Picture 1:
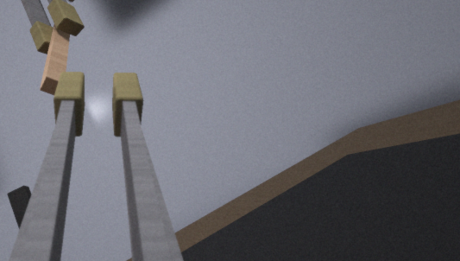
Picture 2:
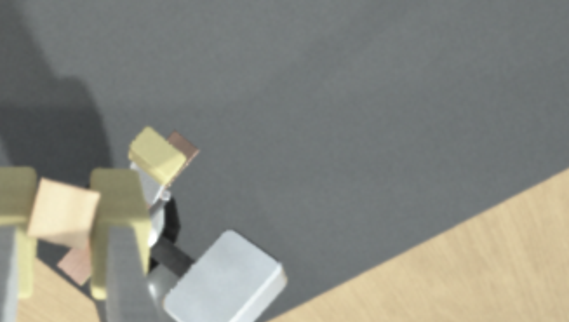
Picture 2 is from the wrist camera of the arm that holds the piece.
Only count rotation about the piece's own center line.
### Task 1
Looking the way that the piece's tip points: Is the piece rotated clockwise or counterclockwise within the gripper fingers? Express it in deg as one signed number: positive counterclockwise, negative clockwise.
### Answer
-14

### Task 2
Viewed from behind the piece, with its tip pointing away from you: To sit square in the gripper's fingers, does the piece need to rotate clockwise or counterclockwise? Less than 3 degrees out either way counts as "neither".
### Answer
counterclockwise
